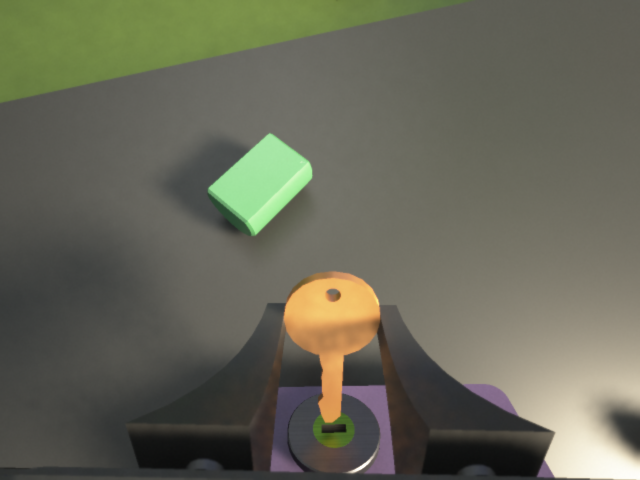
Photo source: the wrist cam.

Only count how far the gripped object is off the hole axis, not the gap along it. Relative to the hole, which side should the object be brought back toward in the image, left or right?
Right

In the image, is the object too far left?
Yes
